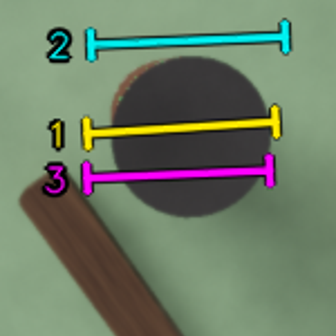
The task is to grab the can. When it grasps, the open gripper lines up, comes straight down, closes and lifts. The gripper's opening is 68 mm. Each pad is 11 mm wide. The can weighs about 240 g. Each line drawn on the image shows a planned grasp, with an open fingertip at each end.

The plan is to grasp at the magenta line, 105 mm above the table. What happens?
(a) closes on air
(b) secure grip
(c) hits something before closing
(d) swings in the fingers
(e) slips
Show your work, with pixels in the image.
Open fingertips: [87, 178] and [269, 170]
Way in: clear.
The fingers overlap it by 29 mm from their tips.
Width at the pads: 48 mm
Once gripped, the pads press on it about 15° from head-on.
Weight: about 240 g
Center of mass: [174, 124], 16 mm horizontally from the middle of where it's gripped
The pads can hold that.
Answer: b
